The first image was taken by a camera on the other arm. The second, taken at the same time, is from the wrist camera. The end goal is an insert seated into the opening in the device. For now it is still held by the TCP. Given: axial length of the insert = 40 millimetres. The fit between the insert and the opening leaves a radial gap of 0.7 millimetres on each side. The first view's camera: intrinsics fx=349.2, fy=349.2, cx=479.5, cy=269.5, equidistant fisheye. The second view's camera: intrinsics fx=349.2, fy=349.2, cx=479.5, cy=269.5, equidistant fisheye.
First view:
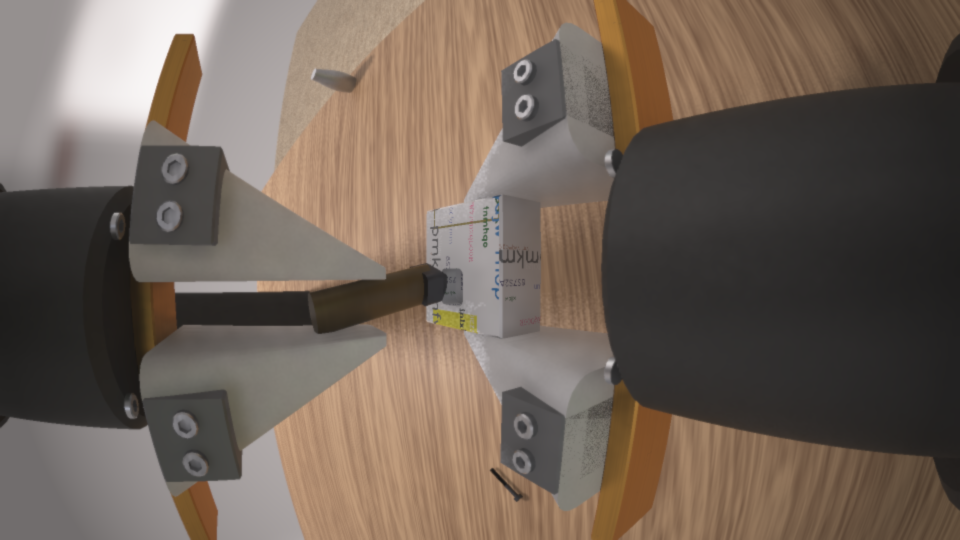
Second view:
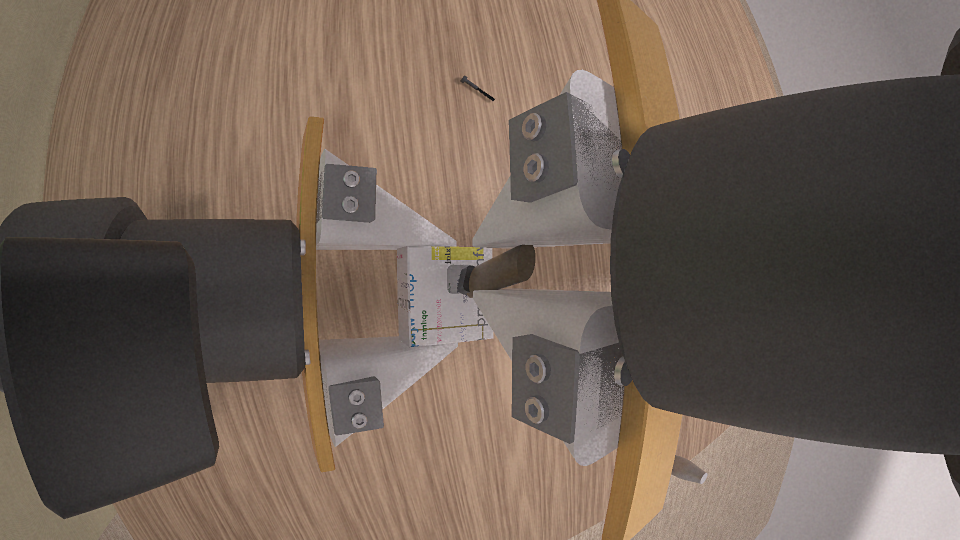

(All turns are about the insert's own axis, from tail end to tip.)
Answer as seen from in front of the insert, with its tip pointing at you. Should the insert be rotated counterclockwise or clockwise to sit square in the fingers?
clockwise
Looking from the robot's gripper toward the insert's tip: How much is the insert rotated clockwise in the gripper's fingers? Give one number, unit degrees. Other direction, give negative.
20
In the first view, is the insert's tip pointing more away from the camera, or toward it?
away
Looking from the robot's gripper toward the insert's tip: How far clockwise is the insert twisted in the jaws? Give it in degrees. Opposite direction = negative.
20
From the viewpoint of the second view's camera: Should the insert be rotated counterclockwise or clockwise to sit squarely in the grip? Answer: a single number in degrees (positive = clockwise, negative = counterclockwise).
-20
